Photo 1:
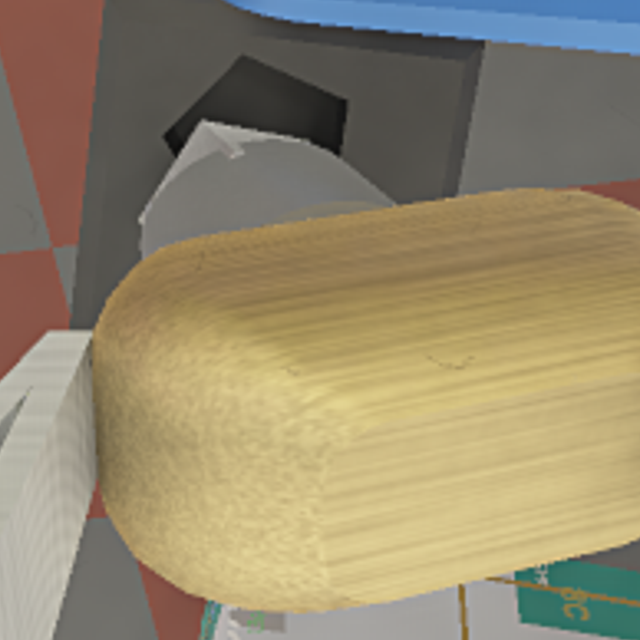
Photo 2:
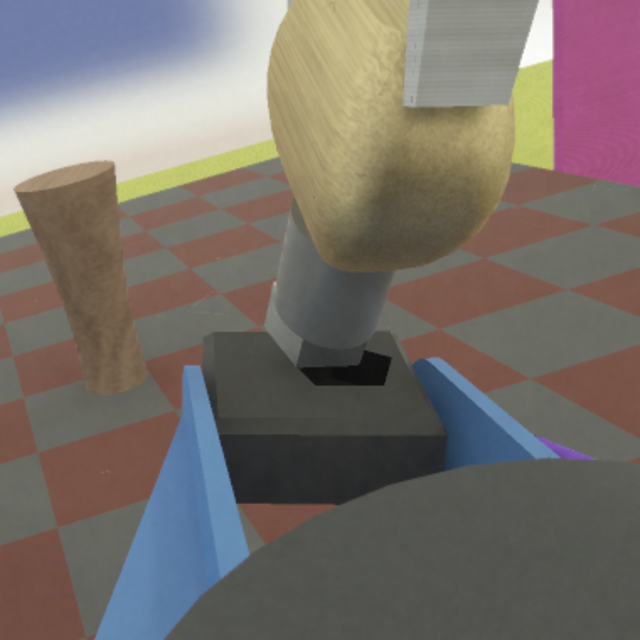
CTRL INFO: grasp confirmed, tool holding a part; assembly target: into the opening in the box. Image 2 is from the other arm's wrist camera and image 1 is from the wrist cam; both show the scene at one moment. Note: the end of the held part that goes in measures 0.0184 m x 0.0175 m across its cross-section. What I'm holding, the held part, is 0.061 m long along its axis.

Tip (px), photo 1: (231, 202)
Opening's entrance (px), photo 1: (261, 146)
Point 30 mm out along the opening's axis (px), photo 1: (275, 274)
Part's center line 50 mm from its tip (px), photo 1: (444, 419)
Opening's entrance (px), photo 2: (342, 365)
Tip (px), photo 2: (316, 338)
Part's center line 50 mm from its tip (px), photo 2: (386, 70)
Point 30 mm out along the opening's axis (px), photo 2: (359, 202)
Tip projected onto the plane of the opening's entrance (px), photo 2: (314, 359)
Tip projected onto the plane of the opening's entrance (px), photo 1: (230, 186)
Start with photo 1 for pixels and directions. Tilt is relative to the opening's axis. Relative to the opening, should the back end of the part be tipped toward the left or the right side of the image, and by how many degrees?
Toward the left side, 17.2 degrees
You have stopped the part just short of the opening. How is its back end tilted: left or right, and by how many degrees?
Right, 17.2°
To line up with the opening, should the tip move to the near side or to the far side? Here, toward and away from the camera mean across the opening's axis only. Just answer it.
Near side
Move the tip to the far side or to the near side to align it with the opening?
Near side
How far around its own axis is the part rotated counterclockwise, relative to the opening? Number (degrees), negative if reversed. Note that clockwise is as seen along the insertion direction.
8.5
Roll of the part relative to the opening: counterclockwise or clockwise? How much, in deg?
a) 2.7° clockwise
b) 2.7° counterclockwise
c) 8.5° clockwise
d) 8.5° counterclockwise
d
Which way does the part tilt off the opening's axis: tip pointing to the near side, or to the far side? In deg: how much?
Far side, 1.5°
